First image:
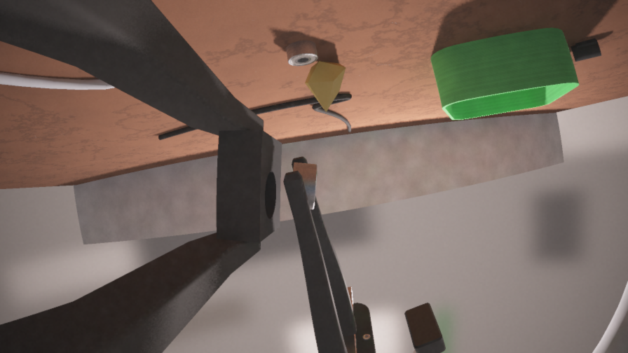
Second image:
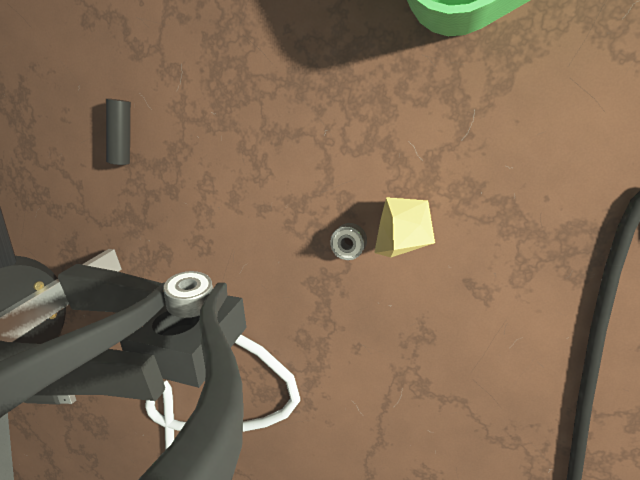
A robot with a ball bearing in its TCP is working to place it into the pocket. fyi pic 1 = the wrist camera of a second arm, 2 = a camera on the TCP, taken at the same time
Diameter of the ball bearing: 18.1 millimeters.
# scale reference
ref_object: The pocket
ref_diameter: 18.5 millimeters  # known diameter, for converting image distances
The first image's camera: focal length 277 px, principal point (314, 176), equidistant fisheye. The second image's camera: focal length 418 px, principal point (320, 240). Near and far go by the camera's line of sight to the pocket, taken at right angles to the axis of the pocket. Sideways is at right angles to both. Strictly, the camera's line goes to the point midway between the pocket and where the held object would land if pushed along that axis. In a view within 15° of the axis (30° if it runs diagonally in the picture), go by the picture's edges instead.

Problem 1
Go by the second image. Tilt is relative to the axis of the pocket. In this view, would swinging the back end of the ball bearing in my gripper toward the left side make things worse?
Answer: No
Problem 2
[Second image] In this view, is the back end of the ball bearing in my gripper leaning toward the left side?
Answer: No
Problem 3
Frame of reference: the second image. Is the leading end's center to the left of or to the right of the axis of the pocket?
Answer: Right
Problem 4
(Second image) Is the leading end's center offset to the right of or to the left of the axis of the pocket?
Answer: Right
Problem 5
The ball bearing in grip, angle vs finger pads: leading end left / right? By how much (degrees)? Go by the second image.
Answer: Left, 4°
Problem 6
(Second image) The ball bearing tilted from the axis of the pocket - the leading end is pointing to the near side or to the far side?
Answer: Far side
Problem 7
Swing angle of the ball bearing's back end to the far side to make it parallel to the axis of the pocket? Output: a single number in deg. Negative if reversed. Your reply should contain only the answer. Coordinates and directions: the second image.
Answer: 7
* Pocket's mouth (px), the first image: (271, 194)
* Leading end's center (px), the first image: (292, 185)
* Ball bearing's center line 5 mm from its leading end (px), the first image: (304, 186)
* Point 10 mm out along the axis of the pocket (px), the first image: (296, 195)
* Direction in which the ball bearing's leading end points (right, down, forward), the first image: [-1.00, -0.08, -0.04]
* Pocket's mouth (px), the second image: (176, 320)
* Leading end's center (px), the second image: (190, 302)
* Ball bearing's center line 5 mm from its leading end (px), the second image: (188, 292)
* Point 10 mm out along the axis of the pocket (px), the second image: (171, 300)
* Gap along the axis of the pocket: 7.4 mm
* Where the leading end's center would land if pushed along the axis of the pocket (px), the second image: (193, 317)
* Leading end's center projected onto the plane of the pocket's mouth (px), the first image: (274, 184)
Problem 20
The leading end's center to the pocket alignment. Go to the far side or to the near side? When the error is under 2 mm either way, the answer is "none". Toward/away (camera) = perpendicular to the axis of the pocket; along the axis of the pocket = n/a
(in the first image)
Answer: Near side
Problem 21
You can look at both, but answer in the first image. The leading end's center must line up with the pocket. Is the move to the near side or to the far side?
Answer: Near side
